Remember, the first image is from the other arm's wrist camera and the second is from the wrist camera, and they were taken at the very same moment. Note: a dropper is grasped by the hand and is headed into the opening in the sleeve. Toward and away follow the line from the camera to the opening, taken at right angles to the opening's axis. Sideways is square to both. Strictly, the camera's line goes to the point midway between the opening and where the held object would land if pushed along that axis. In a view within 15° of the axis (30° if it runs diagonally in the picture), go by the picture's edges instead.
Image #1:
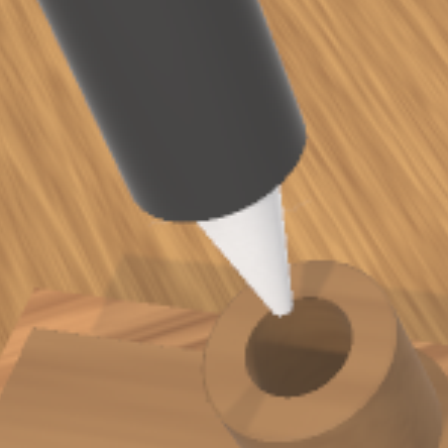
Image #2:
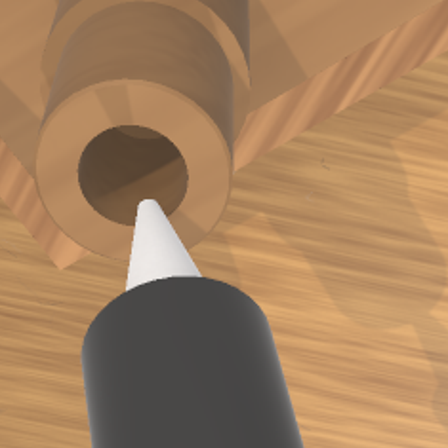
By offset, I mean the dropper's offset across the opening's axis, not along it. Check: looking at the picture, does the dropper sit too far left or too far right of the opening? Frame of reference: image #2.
Too far right

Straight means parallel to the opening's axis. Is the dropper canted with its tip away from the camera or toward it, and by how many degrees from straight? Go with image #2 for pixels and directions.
Tip toward the camera, 6°

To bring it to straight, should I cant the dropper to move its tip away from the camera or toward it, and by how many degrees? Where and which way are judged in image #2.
Tip away from the camera, 6°

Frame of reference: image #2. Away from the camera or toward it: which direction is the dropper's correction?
Toward the camera.

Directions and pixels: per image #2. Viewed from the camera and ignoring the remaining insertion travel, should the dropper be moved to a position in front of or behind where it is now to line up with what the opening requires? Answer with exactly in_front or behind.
in_front

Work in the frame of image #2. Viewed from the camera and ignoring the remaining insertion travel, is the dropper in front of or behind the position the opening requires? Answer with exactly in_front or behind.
behind

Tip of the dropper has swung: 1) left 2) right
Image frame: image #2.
1
